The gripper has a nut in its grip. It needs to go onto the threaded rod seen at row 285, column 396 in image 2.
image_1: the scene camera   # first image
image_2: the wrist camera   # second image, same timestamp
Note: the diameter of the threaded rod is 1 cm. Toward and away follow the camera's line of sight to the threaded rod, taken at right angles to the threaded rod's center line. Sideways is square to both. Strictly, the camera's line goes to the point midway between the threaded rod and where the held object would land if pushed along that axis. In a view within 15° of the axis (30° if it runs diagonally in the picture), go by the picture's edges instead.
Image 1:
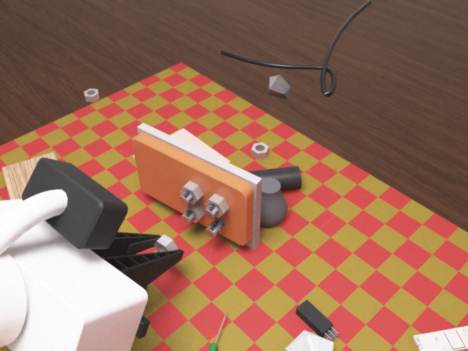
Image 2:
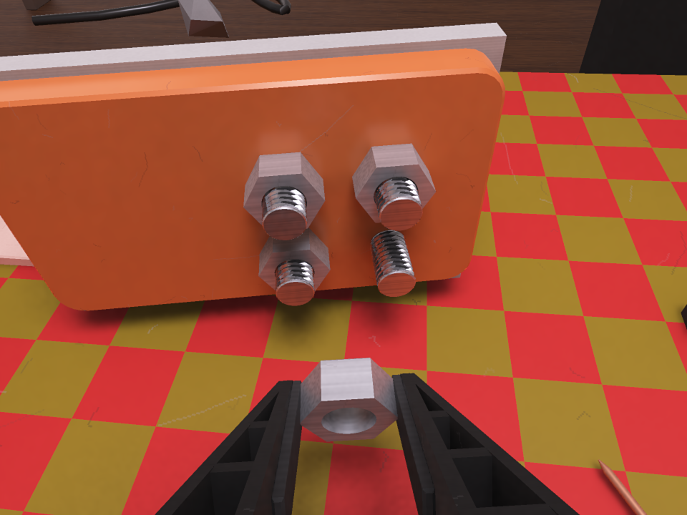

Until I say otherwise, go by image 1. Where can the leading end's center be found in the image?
[169, 243]

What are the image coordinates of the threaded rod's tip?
[209, 233]

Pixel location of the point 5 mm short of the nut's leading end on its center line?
[165, 247]

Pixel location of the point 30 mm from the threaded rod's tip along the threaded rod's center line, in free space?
[186, 258]

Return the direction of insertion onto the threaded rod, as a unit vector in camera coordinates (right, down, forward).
[0.58, -0.57, 0.59]

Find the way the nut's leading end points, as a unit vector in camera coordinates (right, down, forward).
[0.61, -0.55, 0.57]

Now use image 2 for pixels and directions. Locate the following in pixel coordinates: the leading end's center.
[346, 380]

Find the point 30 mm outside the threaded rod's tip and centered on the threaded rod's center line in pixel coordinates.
[419, 391]

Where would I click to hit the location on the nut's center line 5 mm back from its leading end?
[348, 403]

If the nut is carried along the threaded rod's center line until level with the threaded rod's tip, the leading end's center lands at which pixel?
[334, 269]

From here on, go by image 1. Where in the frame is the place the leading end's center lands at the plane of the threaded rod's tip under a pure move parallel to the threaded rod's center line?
[194, 219]

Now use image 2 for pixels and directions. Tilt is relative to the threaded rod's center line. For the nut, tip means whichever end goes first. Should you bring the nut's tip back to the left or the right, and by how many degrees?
The left, 2°

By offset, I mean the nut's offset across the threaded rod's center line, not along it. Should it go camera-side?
No.

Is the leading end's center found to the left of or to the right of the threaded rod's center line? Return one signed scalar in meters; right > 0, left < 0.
-0.014

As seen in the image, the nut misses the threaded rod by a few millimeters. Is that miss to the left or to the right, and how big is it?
To the left, 14 mm
